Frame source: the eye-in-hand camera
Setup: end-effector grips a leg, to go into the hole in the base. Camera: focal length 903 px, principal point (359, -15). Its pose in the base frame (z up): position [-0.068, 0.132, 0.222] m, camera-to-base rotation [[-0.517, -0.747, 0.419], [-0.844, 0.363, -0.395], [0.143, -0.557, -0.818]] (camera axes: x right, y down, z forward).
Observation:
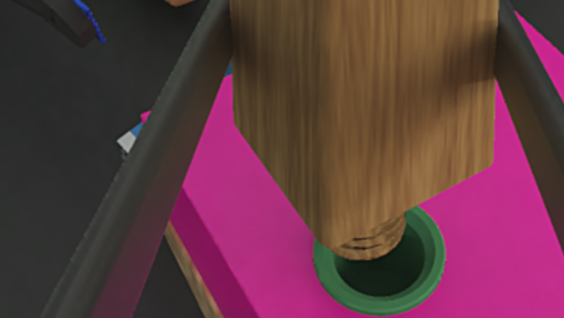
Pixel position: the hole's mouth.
(379, 249)
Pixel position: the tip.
(360, 224)
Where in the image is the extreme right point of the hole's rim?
(425, 249)
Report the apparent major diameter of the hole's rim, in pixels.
93
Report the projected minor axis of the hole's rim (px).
82
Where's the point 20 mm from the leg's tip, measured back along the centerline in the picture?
(360, 145)
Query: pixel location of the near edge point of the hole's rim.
(379, 292)
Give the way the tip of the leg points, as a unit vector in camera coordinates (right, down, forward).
[0.00, 0.79, 0.61]
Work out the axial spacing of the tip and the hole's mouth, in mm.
7.0
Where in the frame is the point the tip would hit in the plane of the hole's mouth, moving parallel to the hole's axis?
(360, 245)
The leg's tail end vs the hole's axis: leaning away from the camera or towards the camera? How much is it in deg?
5° away
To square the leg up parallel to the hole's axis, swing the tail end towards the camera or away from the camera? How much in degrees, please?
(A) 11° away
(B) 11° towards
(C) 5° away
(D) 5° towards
D
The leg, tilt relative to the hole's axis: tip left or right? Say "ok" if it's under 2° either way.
ok
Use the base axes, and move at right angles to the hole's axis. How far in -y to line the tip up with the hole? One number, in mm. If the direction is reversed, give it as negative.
+2.5
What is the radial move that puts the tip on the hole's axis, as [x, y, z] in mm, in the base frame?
[-2.3, -2.5, 0.6]
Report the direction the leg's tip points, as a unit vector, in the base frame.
[-0.34, 0.05, -0.94]
